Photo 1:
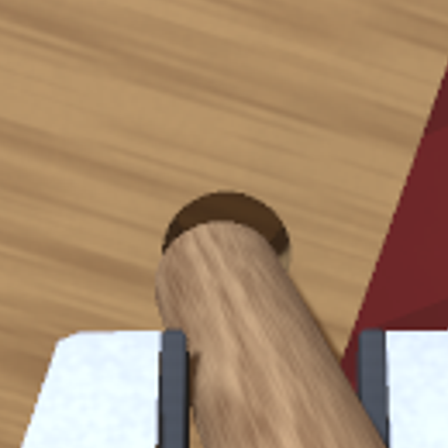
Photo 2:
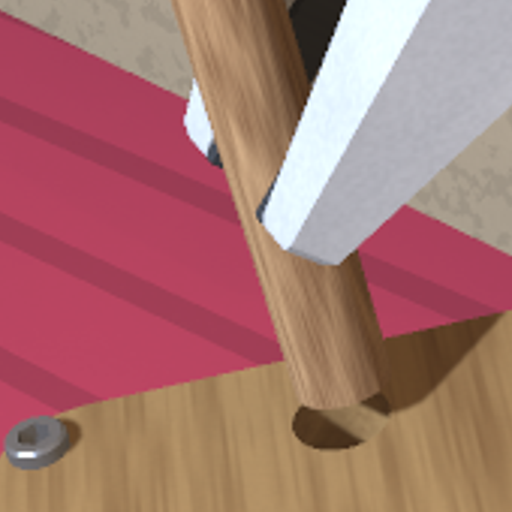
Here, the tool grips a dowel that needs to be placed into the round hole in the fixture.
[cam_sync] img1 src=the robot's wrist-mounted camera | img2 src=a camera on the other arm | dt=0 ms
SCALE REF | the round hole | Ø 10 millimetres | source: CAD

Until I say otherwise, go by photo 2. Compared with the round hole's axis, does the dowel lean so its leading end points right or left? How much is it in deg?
Right, 2°

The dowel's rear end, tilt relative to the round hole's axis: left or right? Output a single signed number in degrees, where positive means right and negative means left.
-2

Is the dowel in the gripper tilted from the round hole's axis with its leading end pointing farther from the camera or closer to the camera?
Closer

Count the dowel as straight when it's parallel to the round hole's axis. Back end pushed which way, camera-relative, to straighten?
Toward the camera.
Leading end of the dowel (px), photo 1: [219, 284]
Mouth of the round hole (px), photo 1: [226, 254]
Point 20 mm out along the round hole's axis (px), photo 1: [219, 344]
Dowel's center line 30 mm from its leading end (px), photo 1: [289, 444]
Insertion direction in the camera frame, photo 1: [0.00, -0.39, 0.92]
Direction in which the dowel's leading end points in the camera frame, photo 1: [-0.17, -0.38, 0.91]
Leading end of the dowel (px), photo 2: [343, 382]
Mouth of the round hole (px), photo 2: [341, 417]
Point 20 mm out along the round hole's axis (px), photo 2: [300, 255]
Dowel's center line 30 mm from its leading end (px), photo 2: [259, 105]
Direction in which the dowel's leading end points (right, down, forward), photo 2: [0.23, 0.83, 0.51]
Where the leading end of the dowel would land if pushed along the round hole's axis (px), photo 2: [352, 415]
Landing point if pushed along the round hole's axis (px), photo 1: [220, 266]
